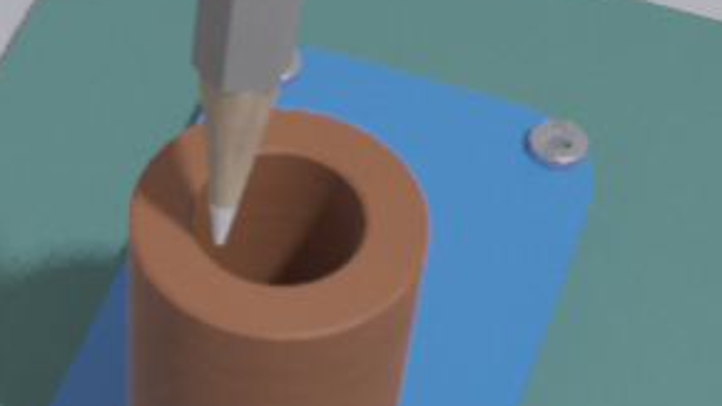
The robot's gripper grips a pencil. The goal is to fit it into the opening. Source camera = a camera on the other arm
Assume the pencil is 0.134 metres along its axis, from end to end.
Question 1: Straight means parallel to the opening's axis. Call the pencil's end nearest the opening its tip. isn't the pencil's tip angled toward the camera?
yes

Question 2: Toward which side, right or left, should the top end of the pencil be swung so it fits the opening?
left

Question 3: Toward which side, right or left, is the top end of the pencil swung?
right

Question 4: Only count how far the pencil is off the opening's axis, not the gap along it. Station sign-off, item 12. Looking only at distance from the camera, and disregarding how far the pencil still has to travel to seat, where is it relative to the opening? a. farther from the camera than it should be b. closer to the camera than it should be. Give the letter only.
b

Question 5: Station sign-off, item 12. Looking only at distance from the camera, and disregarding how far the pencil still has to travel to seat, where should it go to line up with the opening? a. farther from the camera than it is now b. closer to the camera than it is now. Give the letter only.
a
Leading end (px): (218,241)
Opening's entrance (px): (278,215)
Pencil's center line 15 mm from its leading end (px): (236,105)
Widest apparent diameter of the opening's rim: 174 px
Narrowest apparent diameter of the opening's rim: 133 px
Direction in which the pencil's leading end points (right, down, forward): [-0.04, 0.68, 0.73]
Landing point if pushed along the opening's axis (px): (218,251)
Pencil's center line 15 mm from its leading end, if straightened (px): (225,121)
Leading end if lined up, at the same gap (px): (279,204)
